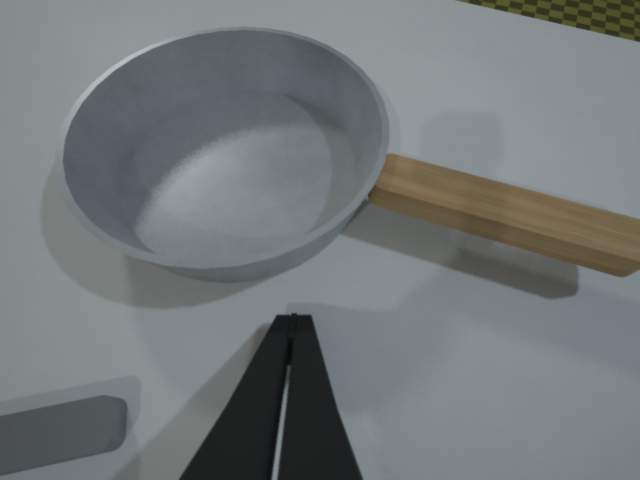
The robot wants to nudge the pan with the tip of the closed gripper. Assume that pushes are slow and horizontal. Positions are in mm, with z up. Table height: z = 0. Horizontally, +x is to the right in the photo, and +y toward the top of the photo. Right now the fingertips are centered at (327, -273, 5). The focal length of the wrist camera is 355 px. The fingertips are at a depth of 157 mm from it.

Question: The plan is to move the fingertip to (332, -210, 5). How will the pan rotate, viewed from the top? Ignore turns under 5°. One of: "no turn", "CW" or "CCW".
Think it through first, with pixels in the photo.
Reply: The push goes from (294, 325) to (308, 207).
In the photo, it goes mostly up.
The center of mass is at (252, 161). Projected to the push's height, it's at (254, 169).
The push's line passes right of the center of mass.
Pushing up, right of the center of mass, turns it counterclockwise.
Answer: CCW
